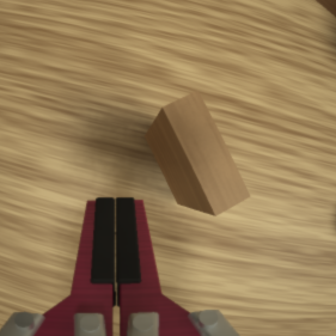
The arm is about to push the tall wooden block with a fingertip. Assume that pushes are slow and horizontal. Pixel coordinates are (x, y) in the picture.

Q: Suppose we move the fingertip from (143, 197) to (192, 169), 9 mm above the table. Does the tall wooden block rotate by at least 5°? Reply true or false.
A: true
